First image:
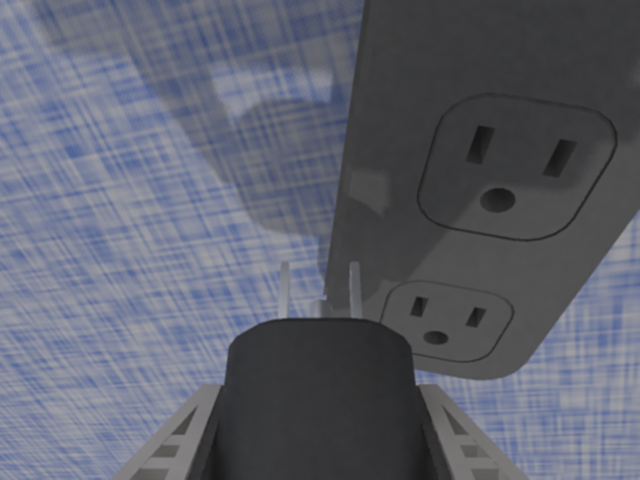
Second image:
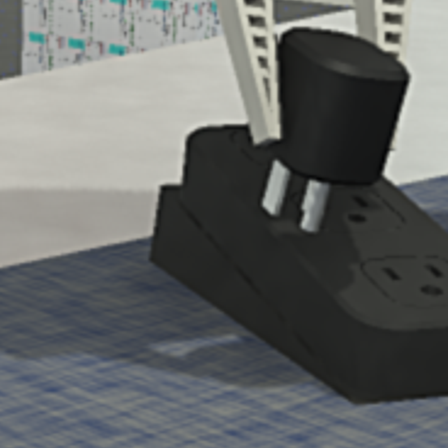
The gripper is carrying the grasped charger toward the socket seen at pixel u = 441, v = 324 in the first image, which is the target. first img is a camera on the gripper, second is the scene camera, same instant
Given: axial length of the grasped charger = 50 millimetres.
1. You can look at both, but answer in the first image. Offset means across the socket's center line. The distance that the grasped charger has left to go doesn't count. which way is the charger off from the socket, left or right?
left

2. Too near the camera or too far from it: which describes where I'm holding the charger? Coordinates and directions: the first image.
Too near the camera.

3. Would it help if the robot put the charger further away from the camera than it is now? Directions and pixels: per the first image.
Yes

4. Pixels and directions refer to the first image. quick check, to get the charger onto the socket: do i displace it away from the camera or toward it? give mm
away from the camera, 22.6 mm

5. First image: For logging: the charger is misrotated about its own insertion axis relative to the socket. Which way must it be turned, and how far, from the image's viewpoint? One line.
clockwise 4 degrees

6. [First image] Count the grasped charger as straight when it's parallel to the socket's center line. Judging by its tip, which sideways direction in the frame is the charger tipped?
Left

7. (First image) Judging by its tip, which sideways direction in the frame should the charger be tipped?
Right

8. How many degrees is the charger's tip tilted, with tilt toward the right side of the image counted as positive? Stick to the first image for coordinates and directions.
-10°
